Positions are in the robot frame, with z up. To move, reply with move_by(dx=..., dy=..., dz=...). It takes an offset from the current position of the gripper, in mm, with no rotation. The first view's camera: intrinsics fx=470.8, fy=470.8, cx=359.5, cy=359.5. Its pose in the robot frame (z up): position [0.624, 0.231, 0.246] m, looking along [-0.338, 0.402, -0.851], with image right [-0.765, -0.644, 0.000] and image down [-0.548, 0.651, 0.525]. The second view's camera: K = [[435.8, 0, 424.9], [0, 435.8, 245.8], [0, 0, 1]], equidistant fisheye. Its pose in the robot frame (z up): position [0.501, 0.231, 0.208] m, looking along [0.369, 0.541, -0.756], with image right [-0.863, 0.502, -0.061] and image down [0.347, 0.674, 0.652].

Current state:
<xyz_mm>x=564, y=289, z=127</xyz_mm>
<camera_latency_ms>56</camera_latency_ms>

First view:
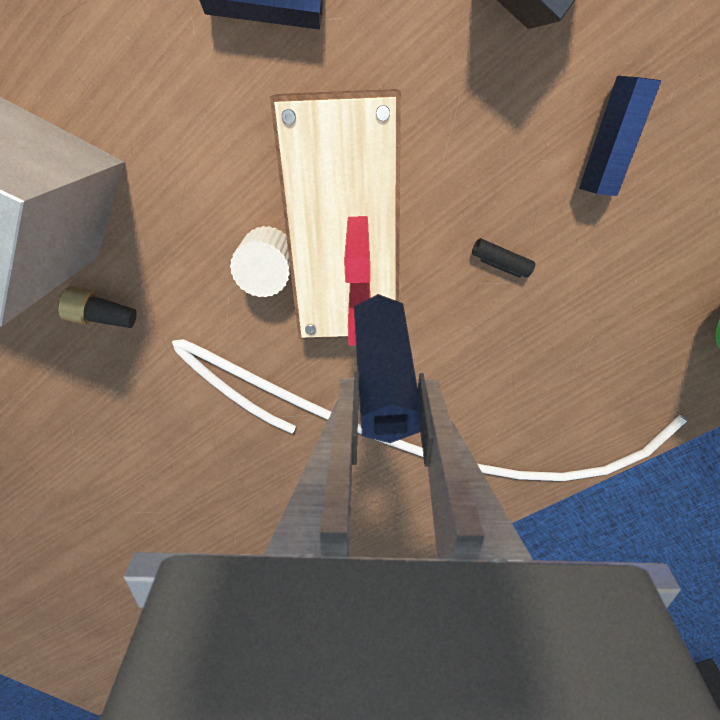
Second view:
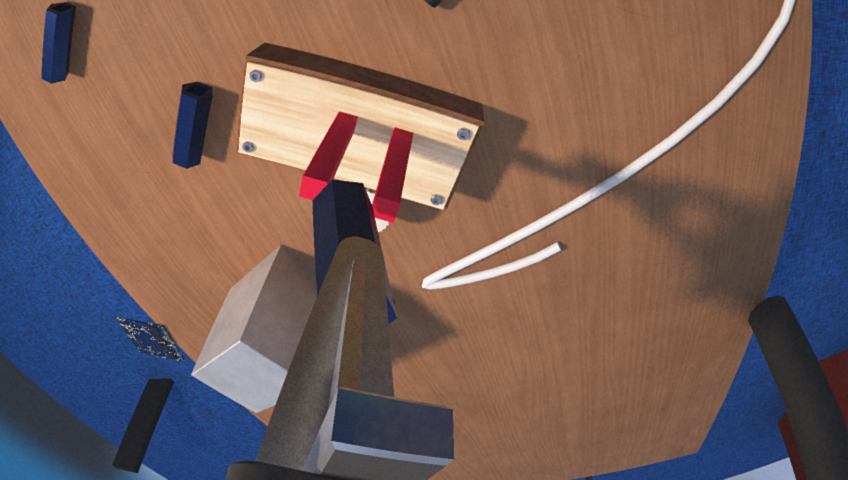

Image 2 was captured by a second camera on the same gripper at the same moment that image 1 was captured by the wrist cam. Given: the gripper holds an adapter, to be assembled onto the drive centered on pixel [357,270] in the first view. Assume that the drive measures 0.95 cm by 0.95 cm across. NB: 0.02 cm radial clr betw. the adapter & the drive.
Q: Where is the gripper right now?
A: x=564, y=289, z=127
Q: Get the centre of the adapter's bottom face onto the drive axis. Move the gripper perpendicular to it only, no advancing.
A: move_by(dx=14, dy=-4, dz=0)
